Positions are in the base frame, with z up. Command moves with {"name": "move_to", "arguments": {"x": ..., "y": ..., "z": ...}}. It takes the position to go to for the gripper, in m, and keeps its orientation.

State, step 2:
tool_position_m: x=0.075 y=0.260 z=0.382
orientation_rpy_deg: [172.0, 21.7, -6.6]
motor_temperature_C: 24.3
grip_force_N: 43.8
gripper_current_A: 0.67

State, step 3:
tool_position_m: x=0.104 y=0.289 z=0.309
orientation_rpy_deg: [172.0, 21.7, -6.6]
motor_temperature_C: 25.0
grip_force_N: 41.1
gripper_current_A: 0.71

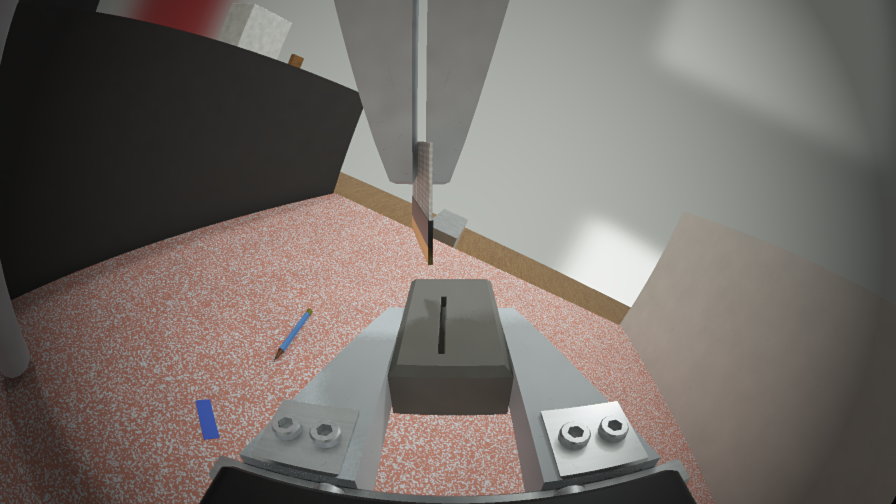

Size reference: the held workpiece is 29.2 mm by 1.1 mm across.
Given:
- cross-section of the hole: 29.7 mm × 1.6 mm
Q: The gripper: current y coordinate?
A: 0.289

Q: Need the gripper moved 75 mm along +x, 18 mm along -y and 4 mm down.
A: {"name": "move_to", "arguments": {"x": 0.179, "y": 0.271, "z": 0.305}}
